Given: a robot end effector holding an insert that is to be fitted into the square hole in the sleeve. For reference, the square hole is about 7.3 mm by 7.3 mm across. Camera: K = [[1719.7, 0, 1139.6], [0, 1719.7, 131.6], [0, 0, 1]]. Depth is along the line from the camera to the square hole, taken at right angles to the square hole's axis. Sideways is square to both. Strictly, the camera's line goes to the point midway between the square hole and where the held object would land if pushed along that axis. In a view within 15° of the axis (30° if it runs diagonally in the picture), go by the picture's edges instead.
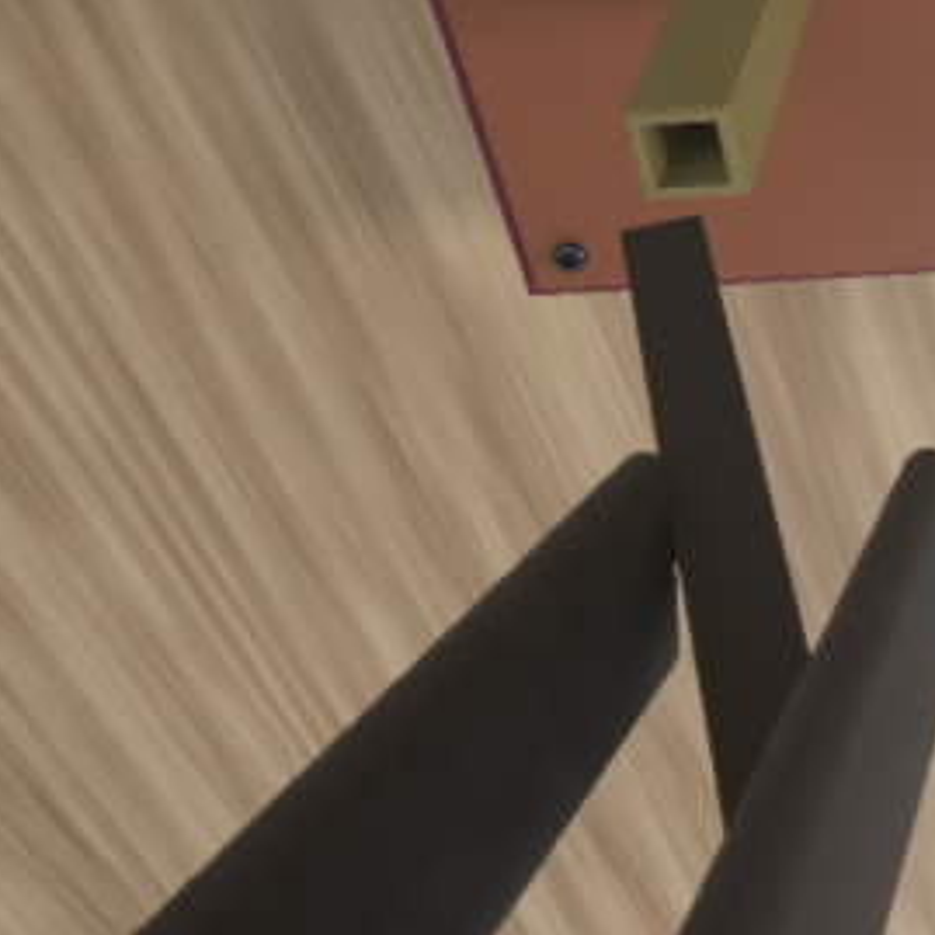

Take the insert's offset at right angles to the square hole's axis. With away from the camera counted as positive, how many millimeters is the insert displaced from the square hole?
2 mm

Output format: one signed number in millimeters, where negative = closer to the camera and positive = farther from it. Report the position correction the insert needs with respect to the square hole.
-2

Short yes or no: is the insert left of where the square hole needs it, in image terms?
No

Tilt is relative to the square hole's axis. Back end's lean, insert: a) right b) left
a

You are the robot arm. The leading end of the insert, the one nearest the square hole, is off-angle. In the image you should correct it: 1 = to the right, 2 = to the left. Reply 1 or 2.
1

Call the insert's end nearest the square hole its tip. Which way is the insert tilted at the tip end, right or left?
Left

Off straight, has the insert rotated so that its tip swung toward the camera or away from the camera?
Away from the camera

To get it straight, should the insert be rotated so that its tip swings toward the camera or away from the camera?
Toward the camera
